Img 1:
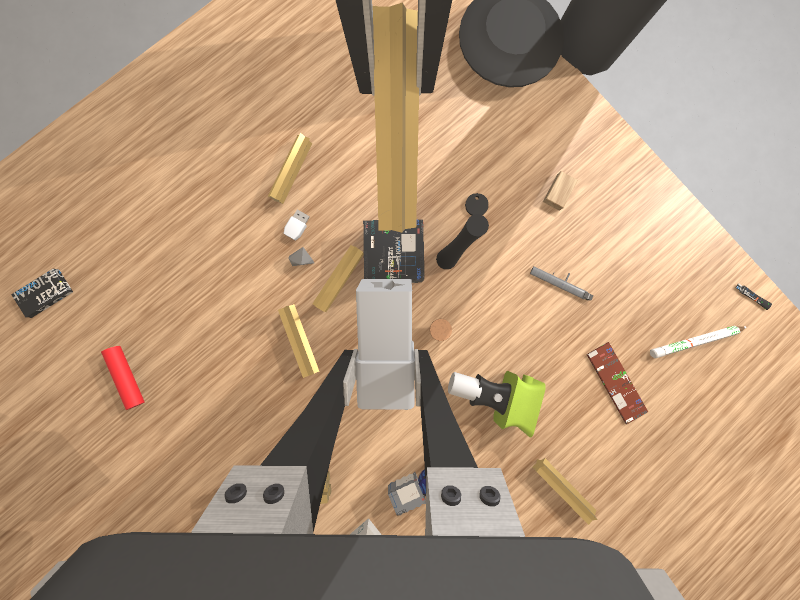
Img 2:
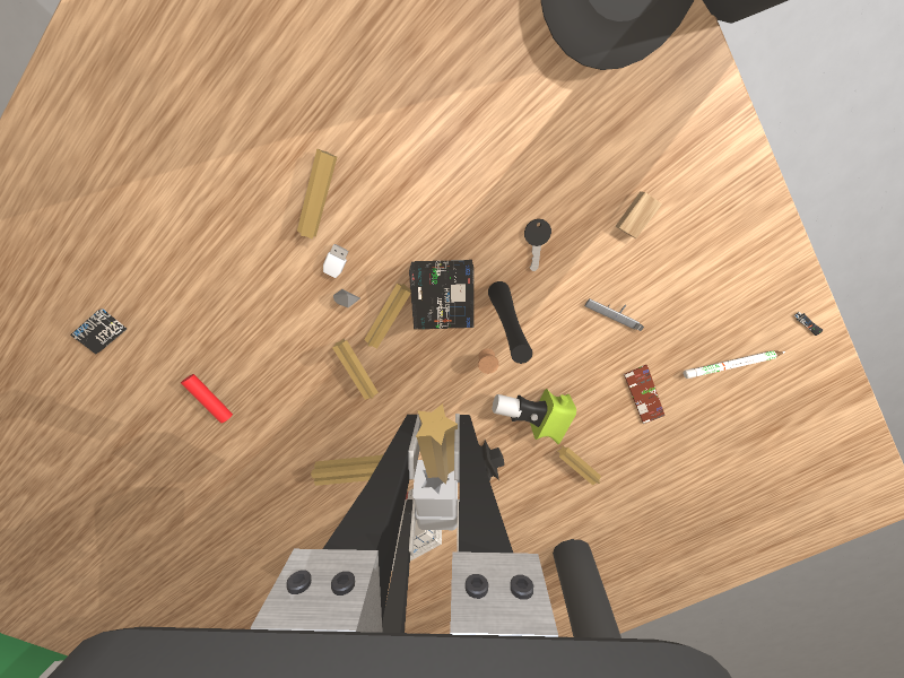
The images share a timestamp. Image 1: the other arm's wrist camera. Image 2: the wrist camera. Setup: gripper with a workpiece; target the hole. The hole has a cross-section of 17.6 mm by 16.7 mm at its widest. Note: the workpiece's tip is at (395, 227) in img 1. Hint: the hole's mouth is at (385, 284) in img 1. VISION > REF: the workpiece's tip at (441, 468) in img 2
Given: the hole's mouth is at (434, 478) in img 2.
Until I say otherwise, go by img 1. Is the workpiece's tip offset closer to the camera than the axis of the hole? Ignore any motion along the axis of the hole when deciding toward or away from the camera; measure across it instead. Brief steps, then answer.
Img 1: tip at (395, 227), hole at (385, 284)
Img 2: tip at (441, 468), hole at (434, 478)
Let g be the gap along the axis, d the offset away from img 1's camera, and s the offset to the right in img 1
s ≈ 4.9 mm
In img 1 it looks 23.9 mm out along the axis: 0.97 g + 0.25 d = 23.9
In img 2 it looks 4.7 mm out along the axis: 0.36 g + 0.92 d - 0.11 s = 4.7
Solving: g = 25.8 mm, d = -4.4 mm
Answer: yes

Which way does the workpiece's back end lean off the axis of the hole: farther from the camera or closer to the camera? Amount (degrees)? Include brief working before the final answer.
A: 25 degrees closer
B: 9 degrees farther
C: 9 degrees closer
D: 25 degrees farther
If it were straight, the workpiece would be seen about 85° from end-on
It's seen about 76° from end-on
Its back end leans 85 - 76 = 9° closer to the camera, so its tip points farther from the camera
Answer: C
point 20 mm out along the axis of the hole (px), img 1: (384, 240)
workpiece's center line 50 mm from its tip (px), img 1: (394, 85)
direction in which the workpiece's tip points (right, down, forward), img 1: [0.00, 0.89, 0.45]
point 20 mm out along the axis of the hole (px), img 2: (432, 464)
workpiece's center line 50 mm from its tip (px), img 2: (437, 440)
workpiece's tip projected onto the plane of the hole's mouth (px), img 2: (442, 486)
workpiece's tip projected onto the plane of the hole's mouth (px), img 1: (396, 287)

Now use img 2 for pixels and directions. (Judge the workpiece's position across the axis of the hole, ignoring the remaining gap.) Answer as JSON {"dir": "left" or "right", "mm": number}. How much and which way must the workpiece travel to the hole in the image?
{"dir": "left", "mm": 4.4}

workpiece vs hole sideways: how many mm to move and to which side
4.4 mm, left
